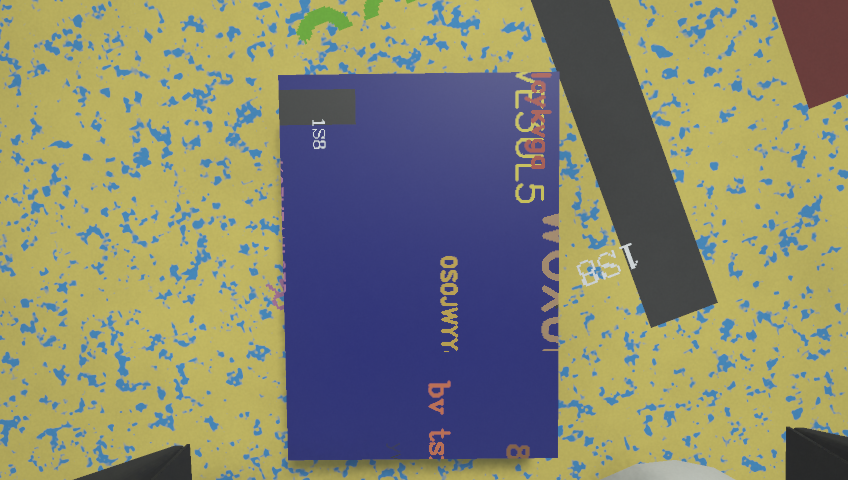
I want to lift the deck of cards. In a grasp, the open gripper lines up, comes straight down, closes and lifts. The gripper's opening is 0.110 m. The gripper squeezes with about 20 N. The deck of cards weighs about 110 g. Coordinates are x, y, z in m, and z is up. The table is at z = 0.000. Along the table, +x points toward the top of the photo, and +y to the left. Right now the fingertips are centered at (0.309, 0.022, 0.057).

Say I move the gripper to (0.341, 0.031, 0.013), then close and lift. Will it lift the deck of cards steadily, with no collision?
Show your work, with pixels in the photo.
Open fingertips: (225, 276) and (643, 263)
Their height above the table: 0.013 m
Way in: clear.
The fingers overlap it by 0.006 m from their tips.
Width at the pads: 0.068 m
Once gripped, the pads press on it head-on.
Weight: about 110 g
Center of mass: (421, 266), 0.001 m horizontally from the middle of where it's gripped
The pads can hold that.
Answer: Yes.
